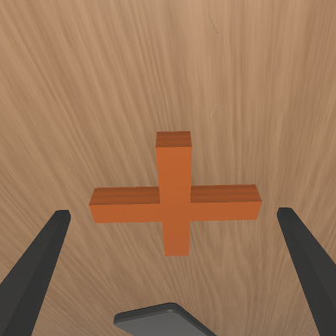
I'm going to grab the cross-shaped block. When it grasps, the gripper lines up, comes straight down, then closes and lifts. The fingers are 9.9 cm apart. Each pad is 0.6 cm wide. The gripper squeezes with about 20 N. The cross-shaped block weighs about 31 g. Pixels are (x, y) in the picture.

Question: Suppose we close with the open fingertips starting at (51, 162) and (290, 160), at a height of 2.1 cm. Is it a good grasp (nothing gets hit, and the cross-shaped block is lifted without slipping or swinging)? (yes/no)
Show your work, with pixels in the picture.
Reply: Way in: clear.
Between the pads: nothing. They close 0.9 cm short of it.
Answer: no
